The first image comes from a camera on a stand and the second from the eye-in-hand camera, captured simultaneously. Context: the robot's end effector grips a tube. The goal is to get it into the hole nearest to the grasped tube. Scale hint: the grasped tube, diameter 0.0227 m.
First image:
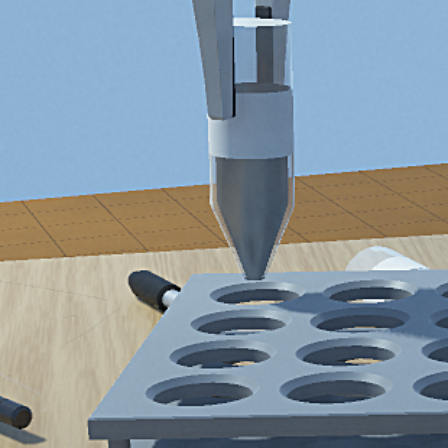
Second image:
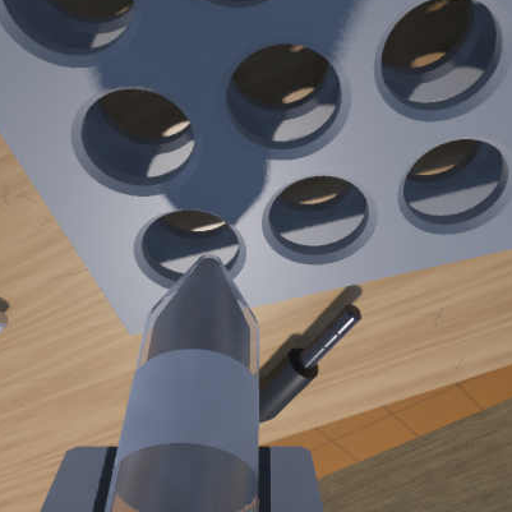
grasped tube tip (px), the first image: x=254, y=278
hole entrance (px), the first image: x=257, y=293
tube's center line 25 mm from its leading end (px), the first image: x=252, y=188
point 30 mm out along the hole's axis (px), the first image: x=251, y=186
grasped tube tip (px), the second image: x=209, y=263
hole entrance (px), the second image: x=190, y=253
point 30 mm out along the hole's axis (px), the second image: x=180, y=355
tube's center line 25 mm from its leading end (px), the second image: x=200, y=349
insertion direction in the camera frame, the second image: [-0.03, -0.60, 0.80]
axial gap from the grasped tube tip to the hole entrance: 5 mm
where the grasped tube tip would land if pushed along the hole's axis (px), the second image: x=210, y=247
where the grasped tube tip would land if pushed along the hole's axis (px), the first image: x=256, y=297
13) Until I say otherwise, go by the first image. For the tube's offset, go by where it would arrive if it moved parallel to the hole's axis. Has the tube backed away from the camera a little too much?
No
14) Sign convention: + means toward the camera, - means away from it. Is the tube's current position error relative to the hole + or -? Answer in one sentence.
The error is +.
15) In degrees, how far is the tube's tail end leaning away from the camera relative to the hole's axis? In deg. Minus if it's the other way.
1
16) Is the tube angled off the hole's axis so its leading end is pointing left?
yes
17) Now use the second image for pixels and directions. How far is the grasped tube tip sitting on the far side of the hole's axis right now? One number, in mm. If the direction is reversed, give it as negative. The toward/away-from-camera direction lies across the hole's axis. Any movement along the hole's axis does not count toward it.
-2
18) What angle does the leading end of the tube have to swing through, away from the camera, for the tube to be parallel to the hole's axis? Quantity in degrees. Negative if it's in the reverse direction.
-1
